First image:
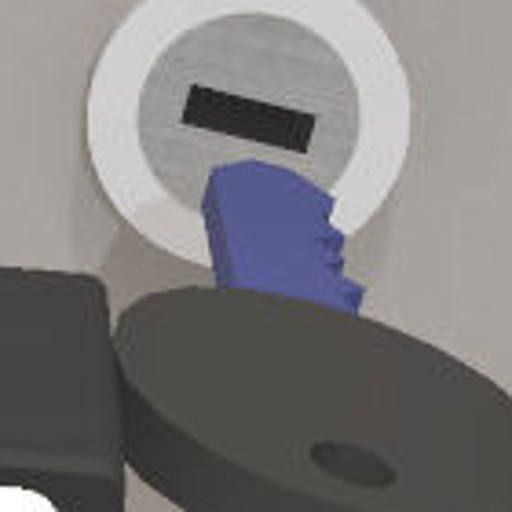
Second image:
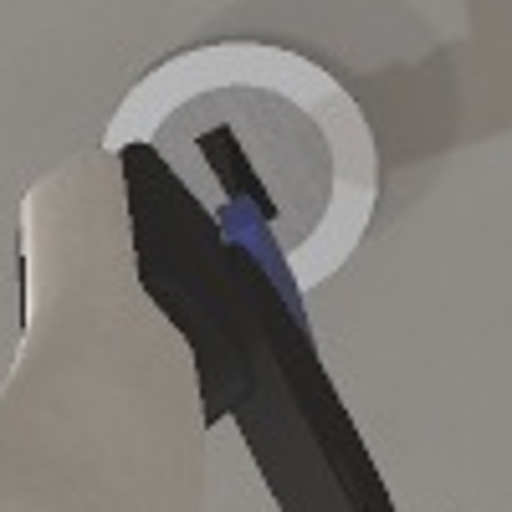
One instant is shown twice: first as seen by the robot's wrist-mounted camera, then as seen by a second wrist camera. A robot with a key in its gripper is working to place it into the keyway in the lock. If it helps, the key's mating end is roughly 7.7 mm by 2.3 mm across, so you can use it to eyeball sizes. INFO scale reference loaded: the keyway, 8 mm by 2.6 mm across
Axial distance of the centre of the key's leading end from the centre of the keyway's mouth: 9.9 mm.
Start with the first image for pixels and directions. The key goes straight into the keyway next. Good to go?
Yes. It's lined up and straight, so guide it straight in.
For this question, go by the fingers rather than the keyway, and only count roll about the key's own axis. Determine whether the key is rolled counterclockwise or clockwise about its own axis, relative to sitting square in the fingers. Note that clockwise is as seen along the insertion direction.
clockwise
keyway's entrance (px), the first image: (248, 119)
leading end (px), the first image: (266, 182)
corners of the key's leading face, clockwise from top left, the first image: (252, 159), (291, 168), (280, 205), (241, 195)
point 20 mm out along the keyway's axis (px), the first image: (282, 252)
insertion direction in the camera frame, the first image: [0.01, -0.19, 0.98]
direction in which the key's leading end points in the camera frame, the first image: [0.02, -0.19, 0.98]
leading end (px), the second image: (250, 227)
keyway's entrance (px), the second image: (237, 177)
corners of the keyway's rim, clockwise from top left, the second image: (193, 139), (226, 121), (280, 215), (248, 232)
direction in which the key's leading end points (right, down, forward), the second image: [0.02, -0.19, 0.98]
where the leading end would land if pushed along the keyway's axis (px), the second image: (236, 175)
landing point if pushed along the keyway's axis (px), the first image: (250, 119)
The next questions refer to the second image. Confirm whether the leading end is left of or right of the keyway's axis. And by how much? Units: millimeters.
0 mm
